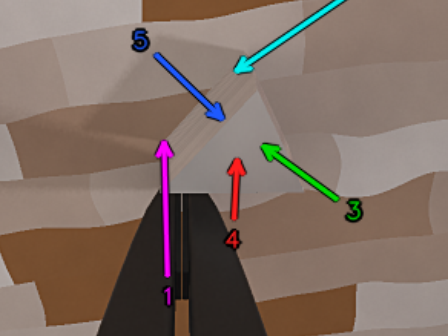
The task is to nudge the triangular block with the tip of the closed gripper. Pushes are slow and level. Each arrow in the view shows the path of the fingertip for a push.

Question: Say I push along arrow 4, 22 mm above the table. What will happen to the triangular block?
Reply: It slides along with almost no turn.
